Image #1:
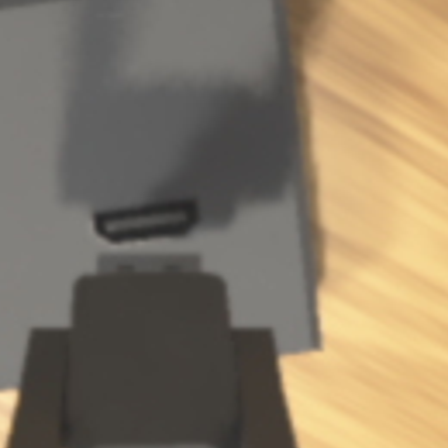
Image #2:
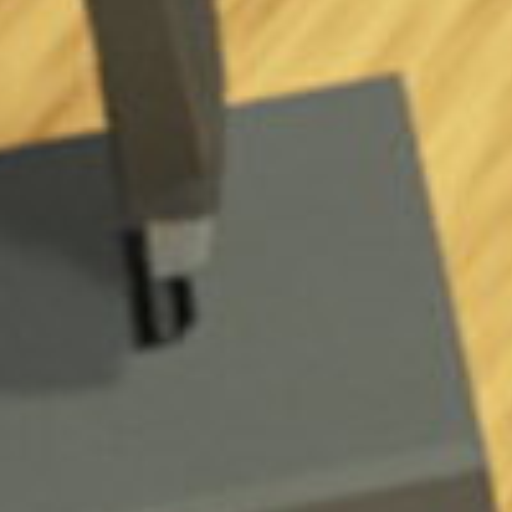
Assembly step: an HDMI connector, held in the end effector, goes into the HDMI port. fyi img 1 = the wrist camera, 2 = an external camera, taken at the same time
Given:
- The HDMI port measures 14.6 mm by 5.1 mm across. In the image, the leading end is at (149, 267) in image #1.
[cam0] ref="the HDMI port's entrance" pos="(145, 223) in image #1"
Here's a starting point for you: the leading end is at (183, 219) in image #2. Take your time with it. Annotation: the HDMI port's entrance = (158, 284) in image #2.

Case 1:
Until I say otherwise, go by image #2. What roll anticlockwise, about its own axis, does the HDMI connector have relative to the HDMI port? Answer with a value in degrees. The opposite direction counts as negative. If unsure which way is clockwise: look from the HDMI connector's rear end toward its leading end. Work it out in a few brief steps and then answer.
Across its leading end, its midline runs from (157, 220) to (209, 217)
Matched to the HDMI port, that would run from (157, 223) to (209, 215)
So it's rolled about 8° clockwise
=> -8
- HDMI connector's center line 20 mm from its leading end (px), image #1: (150, 344)
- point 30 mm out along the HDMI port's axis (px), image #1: (145, 324)
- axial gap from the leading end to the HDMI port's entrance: 7.2 mm
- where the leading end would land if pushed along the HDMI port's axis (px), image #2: (196, 277)
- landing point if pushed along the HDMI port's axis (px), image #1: (149, 245)
